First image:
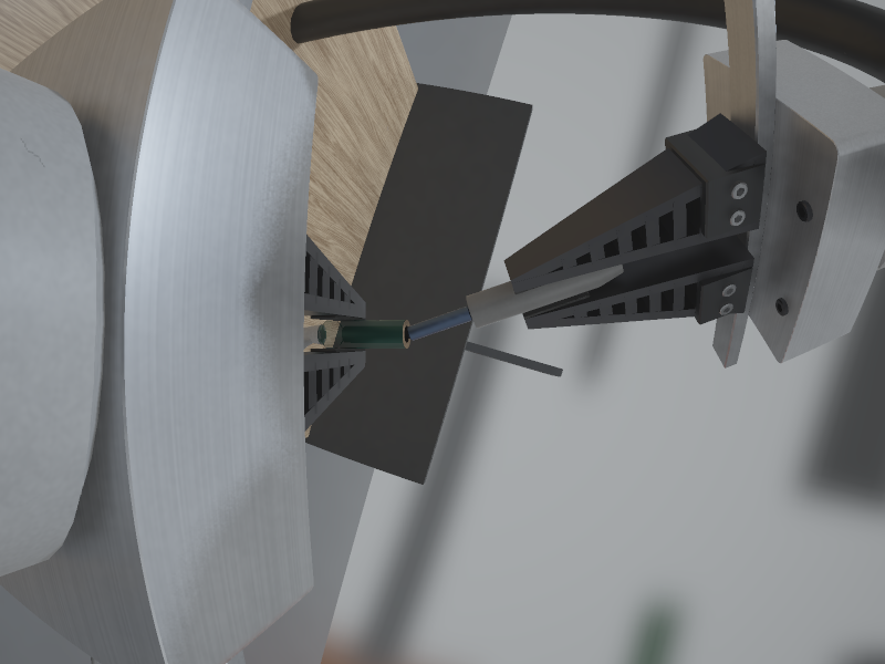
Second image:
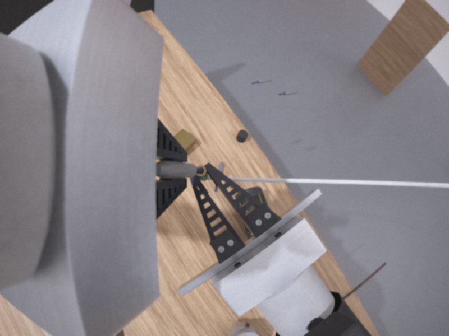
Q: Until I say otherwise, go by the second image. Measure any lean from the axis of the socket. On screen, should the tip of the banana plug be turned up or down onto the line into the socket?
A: down
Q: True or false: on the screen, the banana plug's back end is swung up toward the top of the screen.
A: False
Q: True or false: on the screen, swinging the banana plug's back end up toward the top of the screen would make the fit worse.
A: False
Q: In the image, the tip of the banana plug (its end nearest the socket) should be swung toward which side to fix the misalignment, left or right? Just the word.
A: left
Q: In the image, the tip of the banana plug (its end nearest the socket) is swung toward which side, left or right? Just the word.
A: right
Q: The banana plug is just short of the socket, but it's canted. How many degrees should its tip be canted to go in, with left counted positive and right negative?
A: +15°
